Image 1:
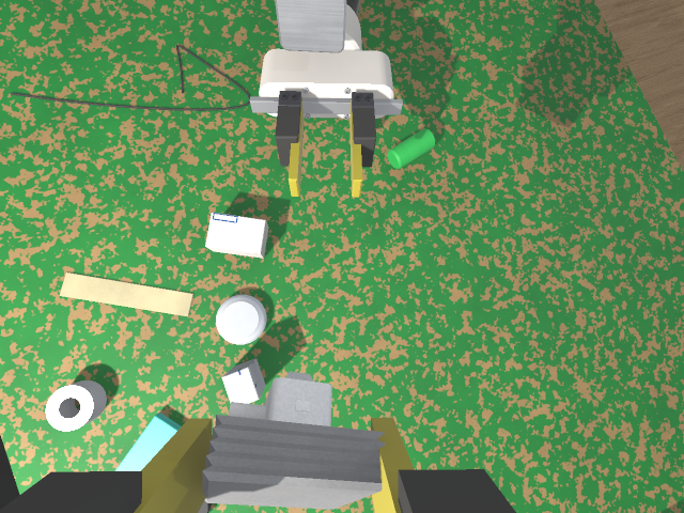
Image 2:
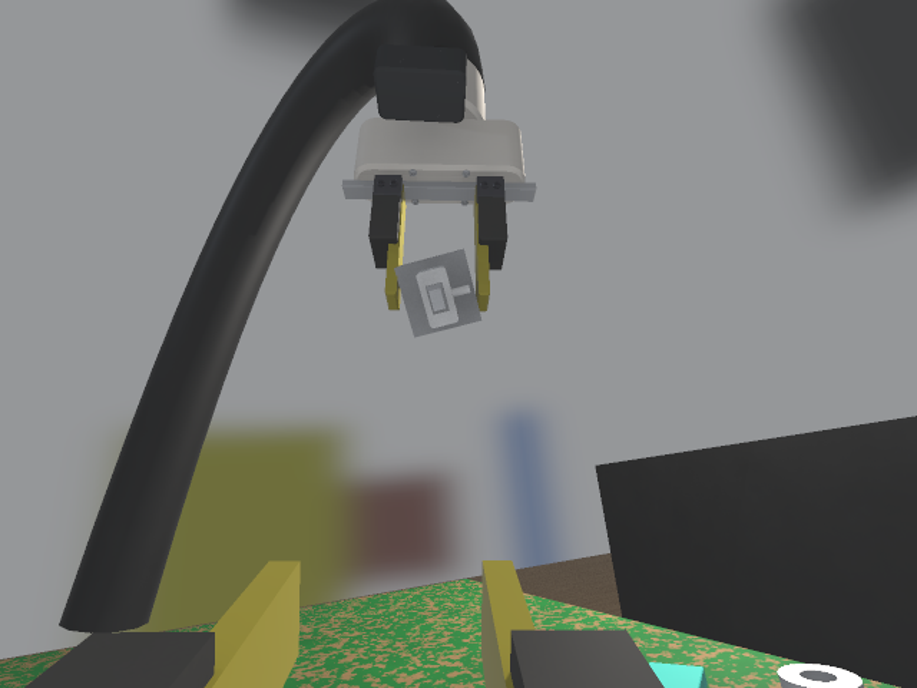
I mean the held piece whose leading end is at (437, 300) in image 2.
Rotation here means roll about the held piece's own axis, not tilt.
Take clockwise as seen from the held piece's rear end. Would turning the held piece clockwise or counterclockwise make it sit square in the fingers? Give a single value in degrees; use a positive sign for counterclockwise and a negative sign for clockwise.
15

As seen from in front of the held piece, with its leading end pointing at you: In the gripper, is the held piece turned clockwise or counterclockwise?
counterclockwise

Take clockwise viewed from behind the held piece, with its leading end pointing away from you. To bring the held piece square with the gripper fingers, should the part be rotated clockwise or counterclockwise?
counterclockwise
